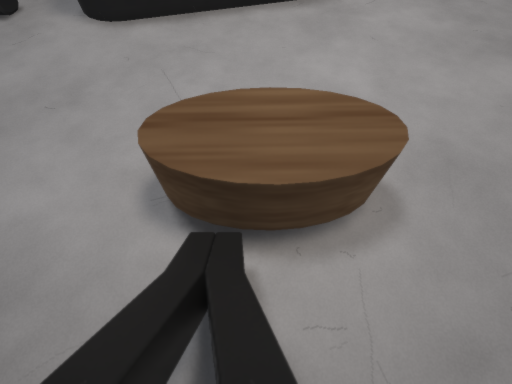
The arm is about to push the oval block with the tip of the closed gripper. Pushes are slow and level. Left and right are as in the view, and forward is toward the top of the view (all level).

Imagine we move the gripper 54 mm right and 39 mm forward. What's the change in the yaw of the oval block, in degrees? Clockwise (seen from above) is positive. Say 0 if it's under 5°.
-25

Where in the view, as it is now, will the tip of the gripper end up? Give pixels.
(338, 169)

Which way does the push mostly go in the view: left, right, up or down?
right

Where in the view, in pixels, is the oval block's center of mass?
(271, 159)

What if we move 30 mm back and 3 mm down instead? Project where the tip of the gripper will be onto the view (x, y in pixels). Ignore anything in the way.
(210, 341)

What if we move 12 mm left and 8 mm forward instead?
(188, 231)
